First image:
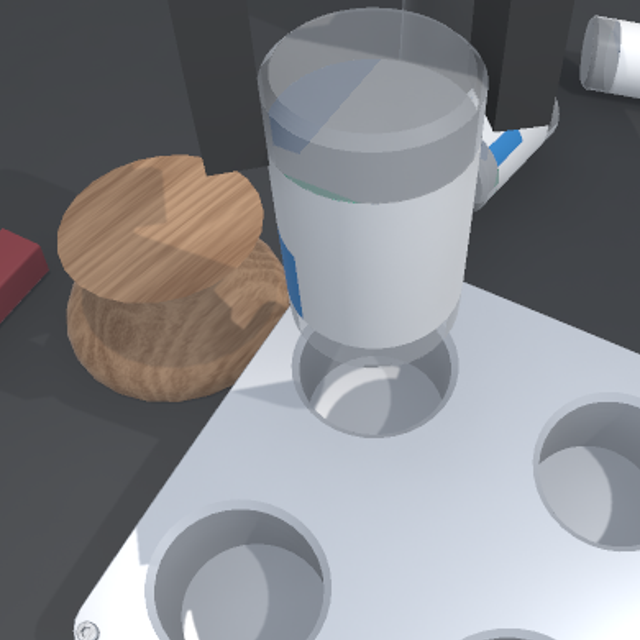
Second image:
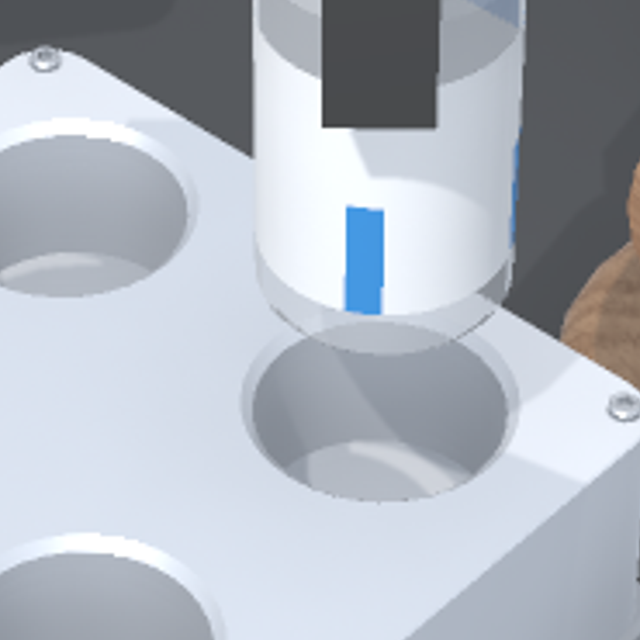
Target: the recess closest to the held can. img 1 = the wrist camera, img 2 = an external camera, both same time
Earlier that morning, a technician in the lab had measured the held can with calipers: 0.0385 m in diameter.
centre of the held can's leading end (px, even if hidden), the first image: (375,300)
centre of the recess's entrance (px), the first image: (375,362)
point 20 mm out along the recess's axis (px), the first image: (374,318)
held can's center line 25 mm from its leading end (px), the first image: (374,228)
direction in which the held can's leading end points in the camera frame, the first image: [0.00, 0.59, 0.81]
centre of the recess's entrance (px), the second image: (379,401)
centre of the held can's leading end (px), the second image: (383,274)
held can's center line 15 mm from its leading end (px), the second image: (384,201)
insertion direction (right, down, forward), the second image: [0.07, 0.72, 0.69]
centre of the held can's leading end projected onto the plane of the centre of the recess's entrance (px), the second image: (380,402)
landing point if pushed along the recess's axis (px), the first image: (375,362)
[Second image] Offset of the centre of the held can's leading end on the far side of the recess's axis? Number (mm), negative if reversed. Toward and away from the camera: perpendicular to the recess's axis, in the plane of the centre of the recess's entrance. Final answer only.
-0.2
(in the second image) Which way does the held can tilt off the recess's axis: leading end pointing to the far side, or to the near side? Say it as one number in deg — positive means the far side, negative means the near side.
0.1
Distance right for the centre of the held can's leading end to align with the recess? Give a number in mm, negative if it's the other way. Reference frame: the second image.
0.0
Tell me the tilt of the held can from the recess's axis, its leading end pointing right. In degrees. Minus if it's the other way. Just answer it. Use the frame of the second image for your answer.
0.1
